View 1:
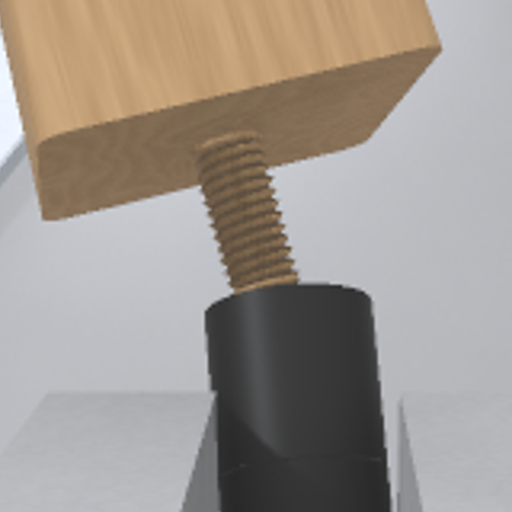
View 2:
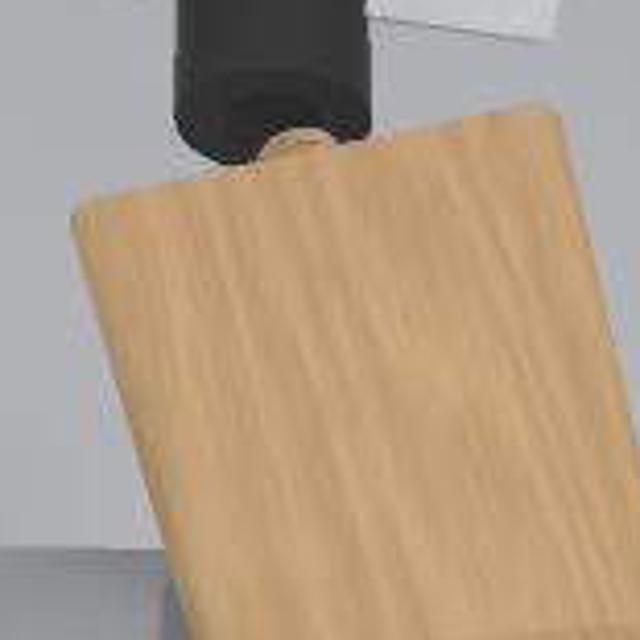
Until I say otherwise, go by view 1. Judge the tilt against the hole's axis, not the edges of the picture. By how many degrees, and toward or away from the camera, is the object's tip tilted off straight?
11 degrees, away from the camera.

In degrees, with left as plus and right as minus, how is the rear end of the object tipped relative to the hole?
+11°

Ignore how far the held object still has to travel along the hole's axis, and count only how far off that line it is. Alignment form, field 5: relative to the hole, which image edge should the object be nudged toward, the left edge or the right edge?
Right edge
